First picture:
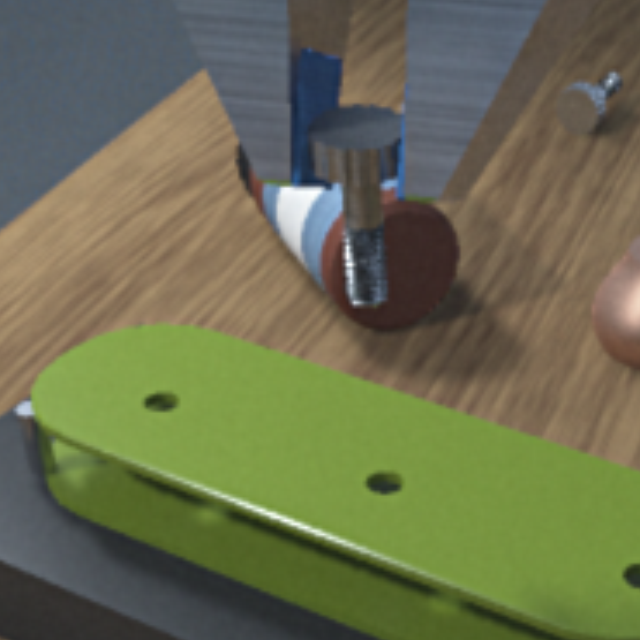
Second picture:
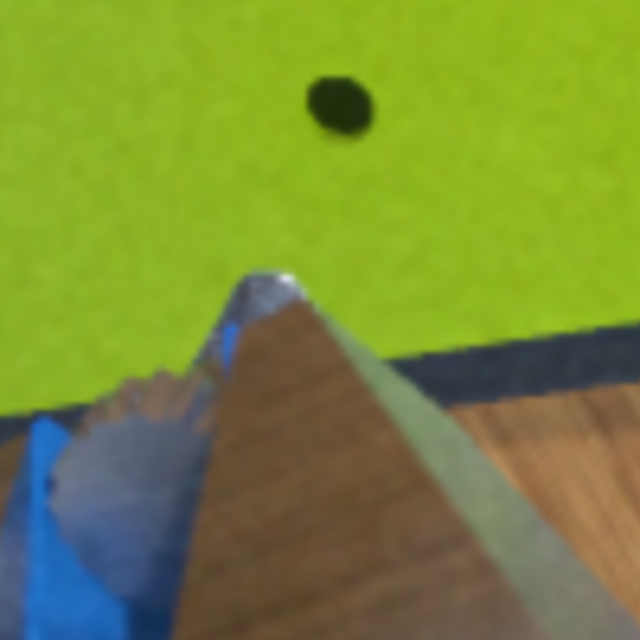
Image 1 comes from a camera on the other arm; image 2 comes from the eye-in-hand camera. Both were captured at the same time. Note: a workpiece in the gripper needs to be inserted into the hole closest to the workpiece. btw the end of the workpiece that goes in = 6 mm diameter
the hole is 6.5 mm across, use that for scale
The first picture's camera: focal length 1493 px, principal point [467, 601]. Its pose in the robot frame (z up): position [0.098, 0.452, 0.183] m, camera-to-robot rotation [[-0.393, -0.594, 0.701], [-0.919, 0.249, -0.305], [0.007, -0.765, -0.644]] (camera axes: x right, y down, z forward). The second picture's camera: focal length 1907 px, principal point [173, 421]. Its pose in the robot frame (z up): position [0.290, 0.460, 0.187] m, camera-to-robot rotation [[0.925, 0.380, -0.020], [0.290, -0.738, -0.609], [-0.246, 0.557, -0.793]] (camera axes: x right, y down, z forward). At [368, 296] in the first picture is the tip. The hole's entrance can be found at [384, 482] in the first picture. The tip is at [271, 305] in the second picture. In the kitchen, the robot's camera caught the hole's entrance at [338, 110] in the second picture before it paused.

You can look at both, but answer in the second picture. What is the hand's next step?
Tilt the workpiece's tail end 3° right and 2° away from the camera, pivoting on its tip. Shift the workpiece 0.9 mm left and 1.3 mm away from the camera. Then push it straight in.
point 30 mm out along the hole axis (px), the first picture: [379, 323]
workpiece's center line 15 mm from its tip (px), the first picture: [362, 207]
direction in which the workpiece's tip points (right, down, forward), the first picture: [0.01, 0.73, 0.69]
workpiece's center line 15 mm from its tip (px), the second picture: [216, 412]
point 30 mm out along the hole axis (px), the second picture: [265, 284]
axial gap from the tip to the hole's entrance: 34.4 mm
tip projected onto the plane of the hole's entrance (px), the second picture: [353, 101]
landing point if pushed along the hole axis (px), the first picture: [375, 481]
